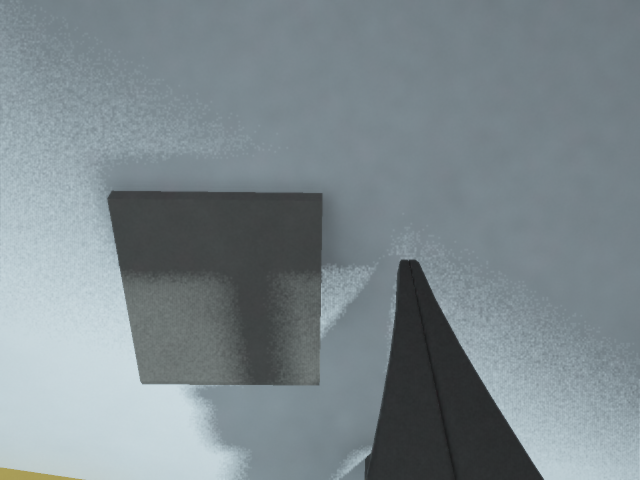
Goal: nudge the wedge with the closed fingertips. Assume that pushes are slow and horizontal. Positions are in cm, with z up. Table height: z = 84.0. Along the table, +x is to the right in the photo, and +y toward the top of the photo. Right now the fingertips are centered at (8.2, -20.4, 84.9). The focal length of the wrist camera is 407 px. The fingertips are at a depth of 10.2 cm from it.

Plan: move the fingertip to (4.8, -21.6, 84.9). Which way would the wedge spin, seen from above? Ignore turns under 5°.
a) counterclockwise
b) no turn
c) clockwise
b
